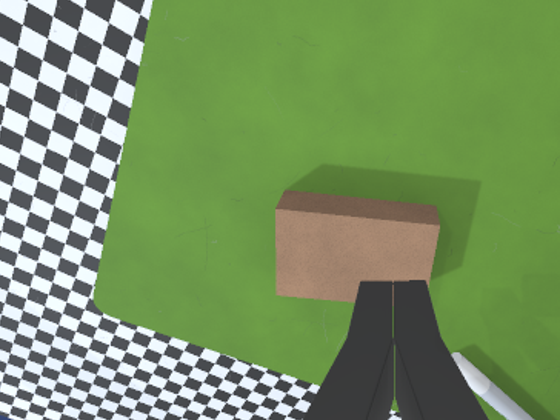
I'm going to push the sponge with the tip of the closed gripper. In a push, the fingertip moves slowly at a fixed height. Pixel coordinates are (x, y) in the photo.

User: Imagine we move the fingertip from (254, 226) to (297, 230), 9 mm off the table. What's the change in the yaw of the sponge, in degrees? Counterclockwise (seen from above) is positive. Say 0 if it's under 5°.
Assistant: 0
